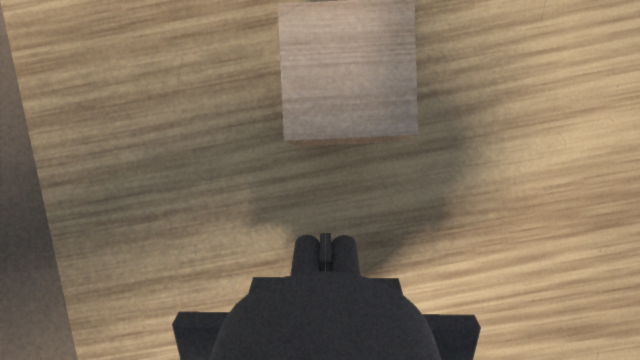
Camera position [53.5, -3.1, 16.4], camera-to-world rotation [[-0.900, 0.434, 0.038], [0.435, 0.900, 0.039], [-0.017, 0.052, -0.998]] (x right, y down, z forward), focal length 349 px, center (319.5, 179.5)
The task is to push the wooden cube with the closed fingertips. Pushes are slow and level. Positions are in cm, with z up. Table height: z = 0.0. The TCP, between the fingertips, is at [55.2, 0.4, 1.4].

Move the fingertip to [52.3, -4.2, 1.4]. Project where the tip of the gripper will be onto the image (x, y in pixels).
[340, 125]

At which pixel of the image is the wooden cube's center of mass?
[344, 84]

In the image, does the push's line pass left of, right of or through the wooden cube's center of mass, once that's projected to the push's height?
Through it

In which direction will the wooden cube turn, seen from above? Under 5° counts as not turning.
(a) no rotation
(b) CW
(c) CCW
a

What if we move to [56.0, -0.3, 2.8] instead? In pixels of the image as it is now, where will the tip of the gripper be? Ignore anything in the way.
[298, 252]

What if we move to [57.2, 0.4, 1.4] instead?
[284, 269]

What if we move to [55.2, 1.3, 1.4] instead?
[334, 270]

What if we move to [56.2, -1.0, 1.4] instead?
[290, 231]
